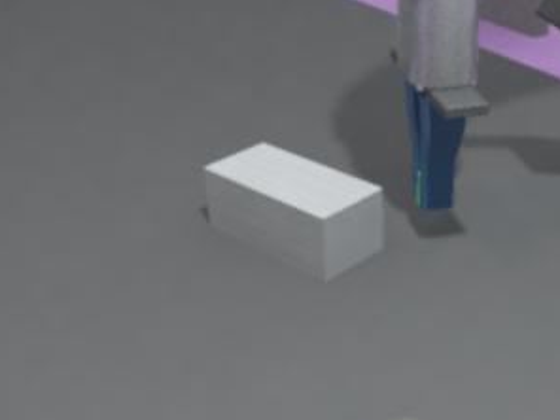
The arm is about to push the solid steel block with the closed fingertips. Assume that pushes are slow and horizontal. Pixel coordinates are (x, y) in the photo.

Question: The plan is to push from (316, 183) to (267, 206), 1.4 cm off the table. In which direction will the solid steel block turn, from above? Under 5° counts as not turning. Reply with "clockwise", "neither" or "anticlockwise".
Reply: anticlockwise
